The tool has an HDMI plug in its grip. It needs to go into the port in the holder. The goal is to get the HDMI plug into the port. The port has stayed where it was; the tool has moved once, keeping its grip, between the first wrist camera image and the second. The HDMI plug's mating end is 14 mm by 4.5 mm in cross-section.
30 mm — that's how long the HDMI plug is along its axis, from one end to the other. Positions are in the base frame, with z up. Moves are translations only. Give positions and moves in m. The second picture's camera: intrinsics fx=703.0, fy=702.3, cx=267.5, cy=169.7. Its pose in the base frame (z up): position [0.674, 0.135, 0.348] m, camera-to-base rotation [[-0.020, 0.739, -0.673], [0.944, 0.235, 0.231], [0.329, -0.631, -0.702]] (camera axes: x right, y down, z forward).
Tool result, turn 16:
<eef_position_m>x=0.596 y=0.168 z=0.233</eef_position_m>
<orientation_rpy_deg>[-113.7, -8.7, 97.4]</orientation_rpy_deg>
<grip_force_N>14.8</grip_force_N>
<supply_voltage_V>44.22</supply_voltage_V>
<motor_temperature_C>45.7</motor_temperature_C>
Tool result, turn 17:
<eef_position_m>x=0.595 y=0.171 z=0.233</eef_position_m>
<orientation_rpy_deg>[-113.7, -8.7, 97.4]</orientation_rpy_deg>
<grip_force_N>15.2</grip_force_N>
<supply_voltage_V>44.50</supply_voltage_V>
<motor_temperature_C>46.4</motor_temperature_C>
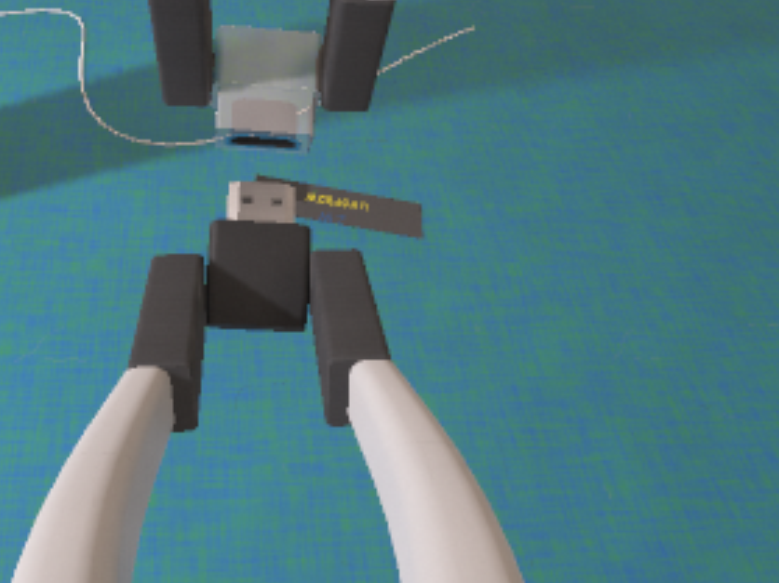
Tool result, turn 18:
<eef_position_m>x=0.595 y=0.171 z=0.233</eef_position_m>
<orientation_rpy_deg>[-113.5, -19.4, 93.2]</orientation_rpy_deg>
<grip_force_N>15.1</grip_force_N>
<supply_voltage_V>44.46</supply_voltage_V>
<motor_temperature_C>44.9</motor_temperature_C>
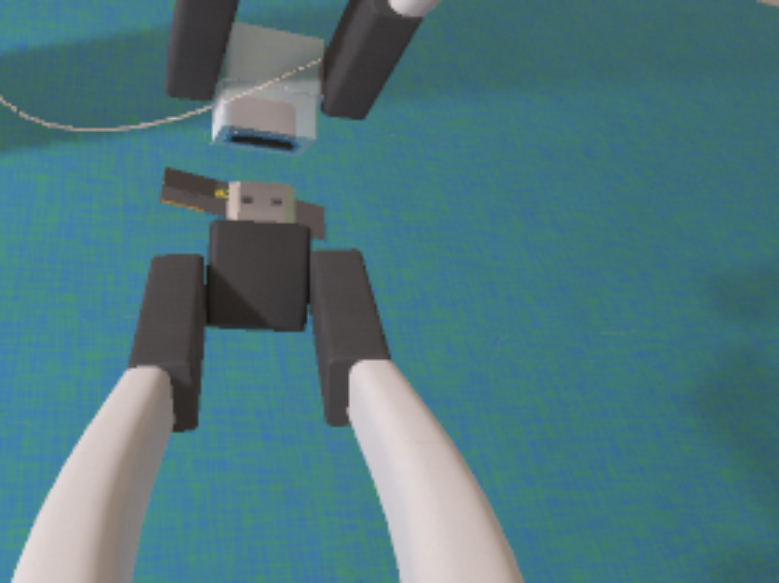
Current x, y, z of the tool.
x=0.595 y=0.171 z=0.233

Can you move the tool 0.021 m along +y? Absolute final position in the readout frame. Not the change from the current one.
x=0.595 y=0.192 z=0.233

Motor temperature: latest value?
44.9 C
